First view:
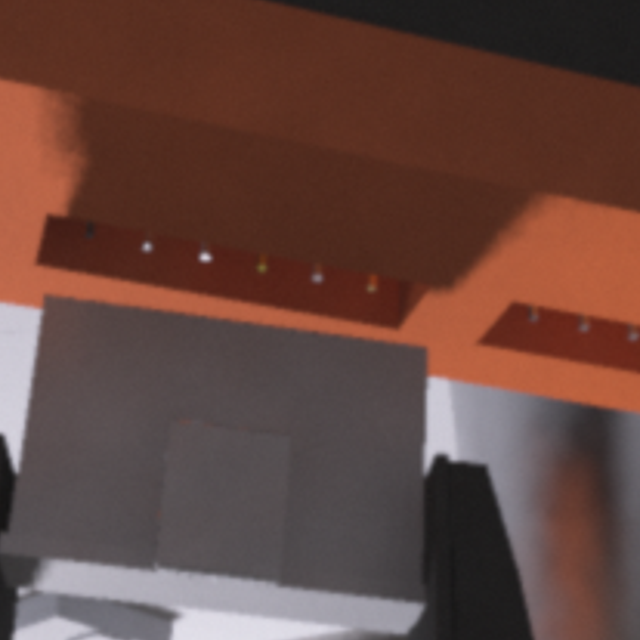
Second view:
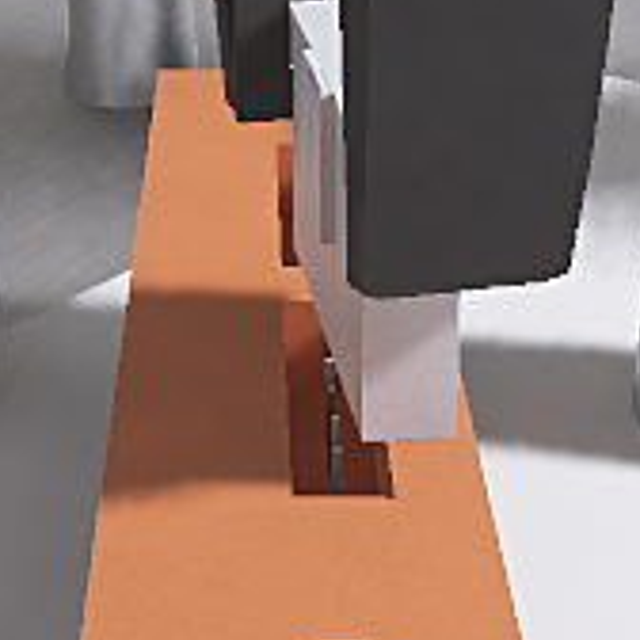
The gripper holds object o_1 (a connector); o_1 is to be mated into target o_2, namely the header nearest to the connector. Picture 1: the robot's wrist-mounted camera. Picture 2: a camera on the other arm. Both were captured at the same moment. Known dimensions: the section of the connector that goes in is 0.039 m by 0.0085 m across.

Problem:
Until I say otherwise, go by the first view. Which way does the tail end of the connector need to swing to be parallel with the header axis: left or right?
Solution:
right

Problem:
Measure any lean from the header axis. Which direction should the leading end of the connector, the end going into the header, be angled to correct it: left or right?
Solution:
left

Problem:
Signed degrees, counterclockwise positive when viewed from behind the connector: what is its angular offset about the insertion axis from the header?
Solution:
+7

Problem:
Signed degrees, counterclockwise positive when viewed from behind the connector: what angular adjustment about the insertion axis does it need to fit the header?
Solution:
-7

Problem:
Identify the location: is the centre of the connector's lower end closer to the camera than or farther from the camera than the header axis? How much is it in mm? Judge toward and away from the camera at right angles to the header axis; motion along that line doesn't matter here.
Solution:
farther, 3.6 mm

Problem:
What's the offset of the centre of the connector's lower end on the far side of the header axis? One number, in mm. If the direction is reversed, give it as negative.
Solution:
3.6

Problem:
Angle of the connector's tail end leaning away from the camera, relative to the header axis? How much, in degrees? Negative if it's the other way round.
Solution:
0

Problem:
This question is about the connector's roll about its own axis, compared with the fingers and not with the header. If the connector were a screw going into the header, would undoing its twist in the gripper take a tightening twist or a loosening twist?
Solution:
It would take a loosening twist of 6 degrees.
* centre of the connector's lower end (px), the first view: (233, 340)
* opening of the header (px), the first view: (233, 275)
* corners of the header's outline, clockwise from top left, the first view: (46, 213), (432, 285), (398, 330), (34, 265)
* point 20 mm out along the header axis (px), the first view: (225, 452)
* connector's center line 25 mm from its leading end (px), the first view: (213, 565)
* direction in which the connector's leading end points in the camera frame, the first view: [0.08, -0.93, 0.35]
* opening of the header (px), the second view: (333, 389)
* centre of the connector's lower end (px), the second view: (367, 333)
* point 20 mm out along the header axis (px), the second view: (332, 200)
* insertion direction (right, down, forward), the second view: [0.03, 0.97, 0.25]
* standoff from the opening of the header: 5.5 mm
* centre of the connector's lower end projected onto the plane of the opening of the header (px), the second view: (366, 384)
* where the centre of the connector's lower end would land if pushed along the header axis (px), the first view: (235, 294)
